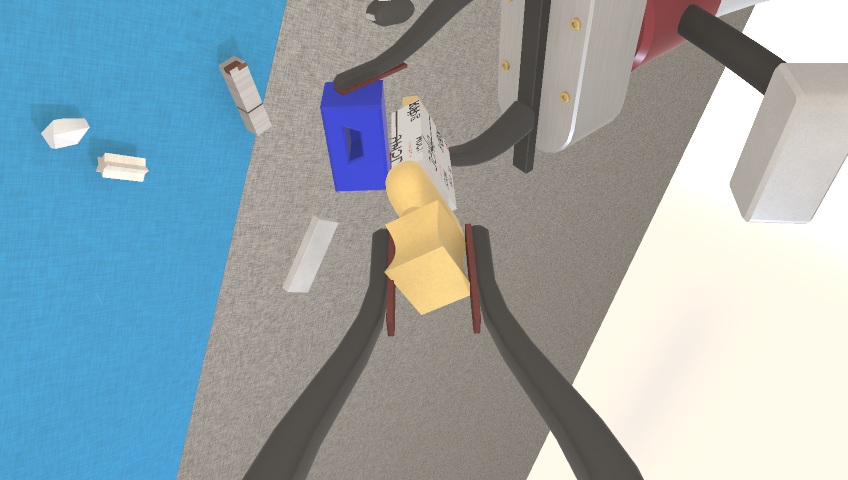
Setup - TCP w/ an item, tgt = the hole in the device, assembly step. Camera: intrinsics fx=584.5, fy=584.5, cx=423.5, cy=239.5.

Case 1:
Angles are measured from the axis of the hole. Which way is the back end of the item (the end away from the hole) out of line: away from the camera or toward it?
Toward it
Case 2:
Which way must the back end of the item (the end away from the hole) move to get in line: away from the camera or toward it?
Away from the camera
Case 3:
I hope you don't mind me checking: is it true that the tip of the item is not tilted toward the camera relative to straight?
Yes
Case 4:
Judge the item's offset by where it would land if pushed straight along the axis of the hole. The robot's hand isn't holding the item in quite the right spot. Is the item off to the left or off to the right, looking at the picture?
It's off to the right.
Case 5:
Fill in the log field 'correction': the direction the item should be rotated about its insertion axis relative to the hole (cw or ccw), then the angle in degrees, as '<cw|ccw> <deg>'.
cw 27
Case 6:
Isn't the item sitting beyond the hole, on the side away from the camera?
No
